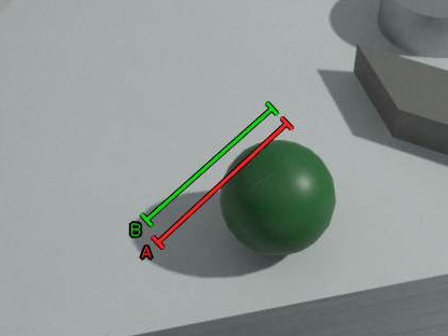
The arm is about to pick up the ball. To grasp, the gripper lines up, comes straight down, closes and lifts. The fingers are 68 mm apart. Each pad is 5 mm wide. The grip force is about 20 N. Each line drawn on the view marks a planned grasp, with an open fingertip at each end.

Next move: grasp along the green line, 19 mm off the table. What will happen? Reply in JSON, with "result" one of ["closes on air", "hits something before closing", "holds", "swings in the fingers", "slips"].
{"result": "closes on air"}
